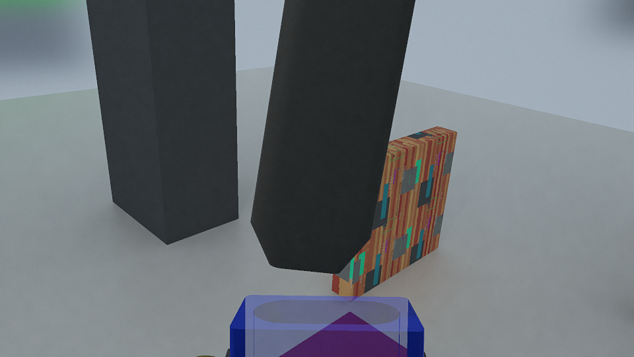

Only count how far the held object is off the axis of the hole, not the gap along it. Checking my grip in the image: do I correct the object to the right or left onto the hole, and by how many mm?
Right, 2 mm
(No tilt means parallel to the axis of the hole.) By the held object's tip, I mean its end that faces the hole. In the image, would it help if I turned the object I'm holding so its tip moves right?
Yes
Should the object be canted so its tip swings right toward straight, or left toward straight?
Right
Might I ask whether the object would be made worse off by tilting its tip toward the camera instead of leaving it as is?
No
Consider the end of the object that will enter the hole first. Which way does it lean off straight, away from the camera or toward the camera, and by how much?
Away from the camera, 4°
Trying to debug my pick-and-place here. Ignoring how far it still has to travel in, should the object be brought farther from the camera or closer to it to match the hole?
Farther
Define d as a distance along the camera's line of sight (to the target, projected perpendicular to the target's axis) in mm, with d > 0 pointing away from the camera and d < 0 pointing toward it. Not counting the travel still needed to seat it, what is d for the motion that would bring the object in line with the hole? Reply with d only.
5
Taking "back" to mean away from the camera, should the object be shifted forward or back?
back
